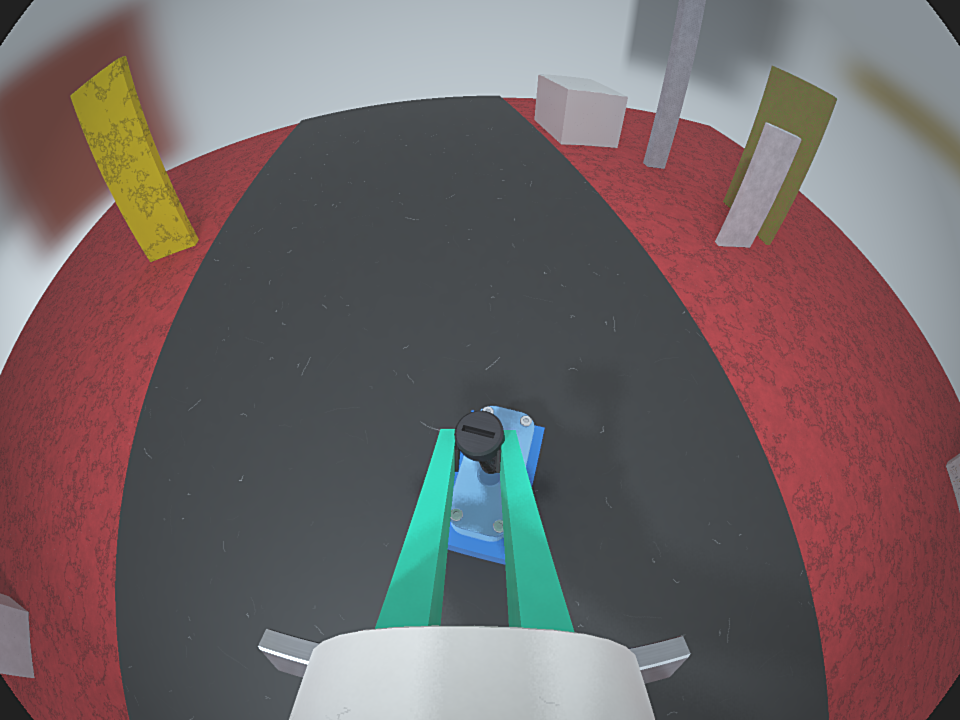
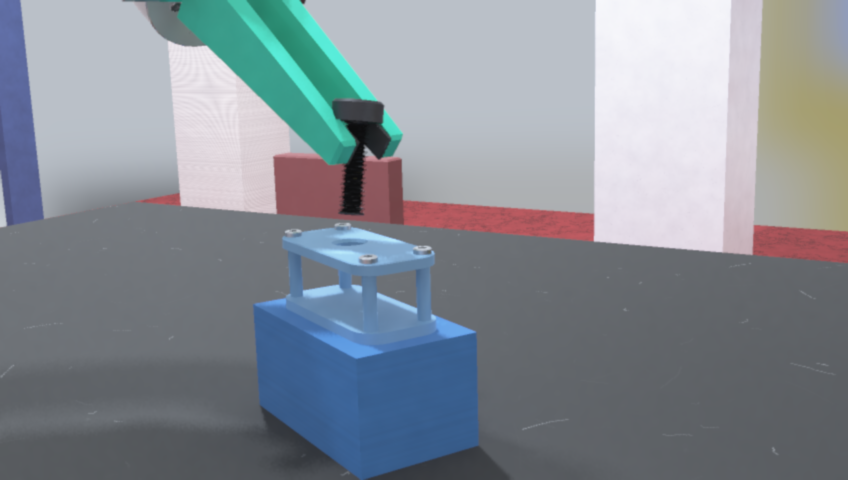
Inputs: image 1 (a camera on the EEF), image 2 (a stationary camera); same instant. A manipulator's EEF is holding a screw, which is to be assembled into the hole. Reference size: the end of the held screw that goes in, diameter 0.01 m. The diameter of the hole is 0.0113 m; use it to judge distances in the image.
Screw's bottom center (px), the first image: (491, 464)
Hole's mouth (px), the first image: (490, 474)
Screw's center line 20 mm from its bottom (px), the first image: (485, 450)
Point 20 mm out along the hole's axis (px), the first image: (492, 461)
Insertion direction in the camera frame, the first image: [-0.01, 0.58, 0.81]
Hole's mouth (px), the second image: (349, 242)
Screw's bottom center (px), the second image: (351, 214)
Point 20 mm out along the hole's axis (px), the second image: (347, 188)
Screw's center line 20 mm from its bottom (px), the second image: (354, 159)
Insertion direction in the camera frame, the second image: [0.03, 0.98, 0.20]
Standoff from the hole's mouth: 10 mm
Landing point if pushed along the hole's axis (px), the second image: (352, 242)
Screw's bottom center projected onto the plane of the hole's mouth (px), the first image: (490, 471)
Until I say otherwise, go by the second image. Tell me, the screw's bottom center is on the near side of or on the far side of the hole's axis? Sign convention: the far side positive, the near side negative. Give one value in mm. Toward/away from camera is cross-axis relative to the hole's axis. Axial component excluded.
-1
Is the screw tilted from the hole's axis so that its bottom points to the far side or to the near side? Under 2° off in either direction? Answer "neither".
Near side
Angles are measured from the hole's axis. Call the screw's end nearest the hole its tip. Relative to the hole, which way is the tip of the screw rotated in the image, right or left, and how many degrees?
Left, 6 degrees
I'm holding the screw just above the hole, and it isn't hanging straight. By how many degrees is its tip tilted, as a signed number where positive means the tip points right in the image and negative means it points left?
-6°
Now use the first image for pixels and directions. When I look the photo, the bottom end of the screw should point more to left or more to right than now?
left
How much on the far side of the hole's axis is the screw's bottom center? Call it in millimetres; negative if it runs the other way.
2
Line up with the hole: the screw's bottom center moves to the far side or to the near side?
Near side
